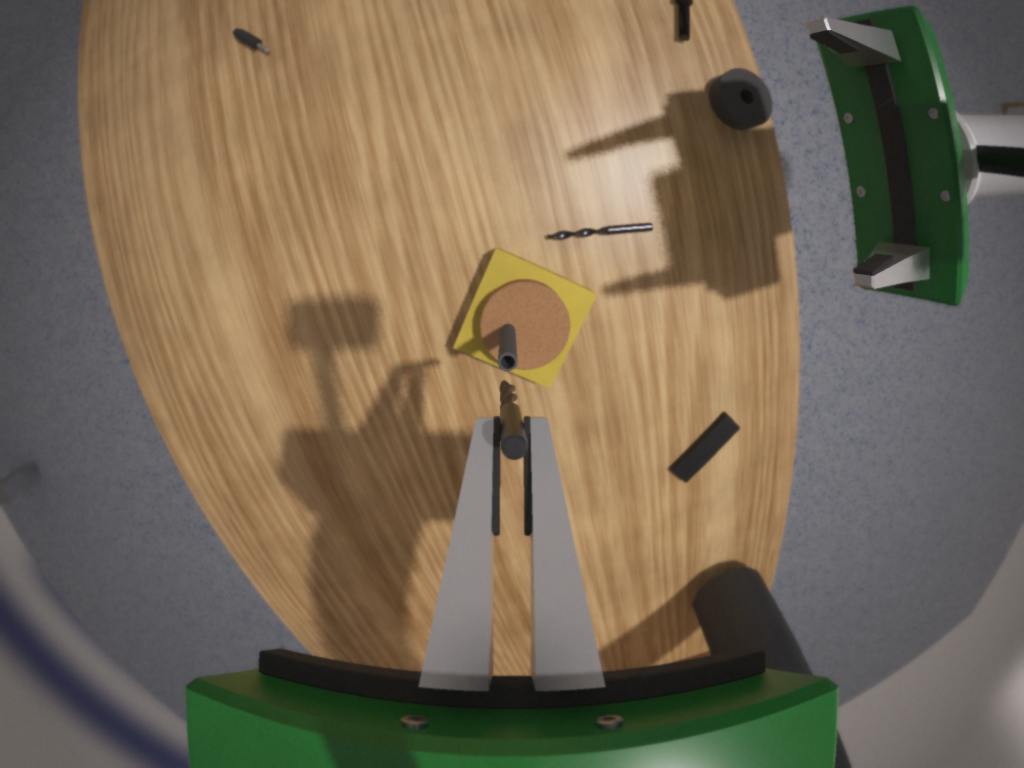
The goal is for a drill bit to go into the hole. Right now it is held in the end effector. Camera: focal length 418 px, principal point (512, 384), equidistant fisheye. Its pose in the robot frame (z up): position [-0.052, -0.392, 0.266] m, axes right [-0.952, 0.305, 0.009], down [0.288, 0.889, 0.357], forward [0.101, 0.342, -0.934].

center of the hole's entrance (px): (507, 362)
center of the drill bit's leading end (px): (507, 386)
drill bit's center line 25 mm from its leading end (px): (509, 402)
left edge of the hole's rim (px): (500, 362)
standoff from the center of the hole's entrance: 25 mm
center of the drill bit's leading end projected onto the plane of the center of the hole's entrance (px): (507, 365)
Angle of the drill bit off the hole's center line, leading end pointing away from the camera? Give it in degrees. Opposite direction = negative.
10
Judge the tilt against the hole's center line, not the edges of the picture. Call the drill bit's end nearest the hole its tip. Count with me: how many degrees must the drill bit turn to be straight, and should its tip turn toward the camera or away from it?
10 degrees, toward the camera.
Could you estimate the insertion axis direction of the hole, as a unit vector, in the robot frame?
[0.00, 0.00, -1.00]
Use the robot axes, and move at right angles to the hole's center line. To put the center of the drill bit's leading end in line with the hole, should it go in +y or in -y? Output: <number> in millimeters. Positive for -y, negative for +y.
1
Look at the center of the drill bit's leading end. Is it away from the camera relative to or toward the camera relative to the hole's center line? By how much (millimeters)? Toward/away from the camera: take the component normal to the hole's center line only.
1 mm away
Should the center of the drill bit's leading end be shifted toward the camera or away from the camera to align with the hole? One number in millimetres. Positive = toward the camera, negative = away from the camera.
1
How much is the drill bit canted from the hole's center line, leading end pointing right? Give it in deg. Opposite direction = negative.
-1
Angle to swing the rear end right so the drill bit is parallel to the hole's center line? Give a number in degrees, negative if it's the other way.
-1
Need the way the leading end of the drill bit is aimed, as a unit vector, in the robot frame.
[0.08, 0.16, -0.98]
